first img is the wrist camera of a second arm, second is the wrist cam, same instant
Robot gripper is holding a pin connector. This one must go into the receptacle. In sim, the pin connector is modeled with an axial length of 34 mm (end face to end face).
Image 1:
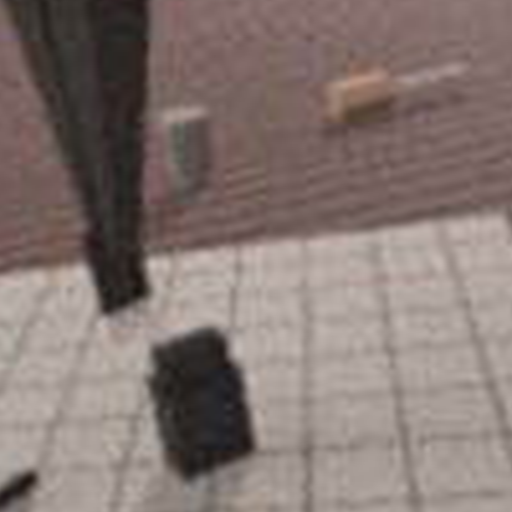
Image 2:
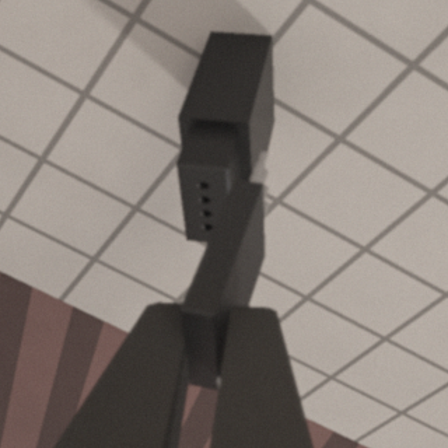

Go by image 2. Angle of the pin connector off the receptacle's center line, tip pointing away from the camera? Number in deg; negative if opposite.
3
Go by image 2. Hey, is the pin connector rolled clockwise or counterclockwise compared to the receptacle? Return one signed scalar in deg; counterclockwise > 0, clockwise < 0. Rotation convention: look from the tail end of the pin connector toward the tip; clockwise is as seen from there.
0
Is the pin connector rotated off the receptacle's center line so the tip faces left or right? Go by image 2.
Right
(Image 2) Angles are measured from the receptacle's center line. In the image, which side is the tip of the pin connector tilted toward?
Right
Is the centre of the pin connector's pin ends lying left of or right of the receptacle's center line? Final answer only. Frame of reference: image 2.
Right
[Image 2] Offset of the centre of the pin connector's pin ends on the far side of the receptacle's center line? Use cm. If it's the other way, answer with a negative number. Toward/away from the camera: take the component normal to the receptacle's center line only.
-1.3
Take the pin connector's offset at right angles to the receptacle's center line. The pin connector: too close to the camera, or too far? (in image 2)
Too close
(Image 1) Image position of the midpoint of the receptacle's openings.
(187, 340)
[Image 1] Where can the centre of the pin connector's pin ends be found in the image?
(134, 332)
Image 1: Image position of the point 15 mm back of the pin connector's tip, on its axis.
(122, 286)
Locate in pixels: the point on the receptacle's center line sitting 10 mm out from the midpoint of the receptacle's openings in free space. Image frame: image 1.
(181, 307)
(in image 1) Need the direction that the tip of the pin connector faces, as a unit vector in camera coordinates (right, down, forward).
[0.23, 0.88, 0.42]
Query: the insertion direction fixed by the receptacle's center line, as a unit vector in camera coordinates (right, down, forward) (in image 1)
[0.20, 0.93, 0.32]
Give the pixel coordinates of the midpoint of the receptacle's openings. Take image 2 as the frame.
(205, 207)
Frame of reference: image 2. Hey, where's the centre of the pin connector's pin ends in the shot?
(264, 179)
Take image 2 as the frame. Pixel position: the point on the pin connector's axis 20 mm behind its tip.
(231, 270)
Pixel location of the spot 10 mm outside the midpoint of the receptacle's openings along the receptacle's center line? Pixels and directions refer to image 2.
(192, 252)
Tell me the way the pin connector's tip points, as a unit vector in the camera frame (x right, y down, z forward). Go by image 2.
[0.21, -0.50, 0.84]
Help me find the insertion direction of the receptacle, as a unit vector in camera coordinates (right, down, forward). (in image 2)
[0.13, -0.57, 0.81]
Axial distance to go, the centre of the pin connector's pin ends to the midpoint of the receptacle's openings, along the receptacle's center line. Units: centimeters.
0.2 cm
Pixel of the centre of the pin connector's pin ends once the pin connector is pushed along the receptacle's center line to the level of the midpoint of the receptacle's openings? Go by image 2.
(266, 169)
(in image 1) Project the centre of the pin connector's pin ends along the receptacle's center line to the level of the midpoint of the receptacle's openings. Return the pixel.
(136, 340)
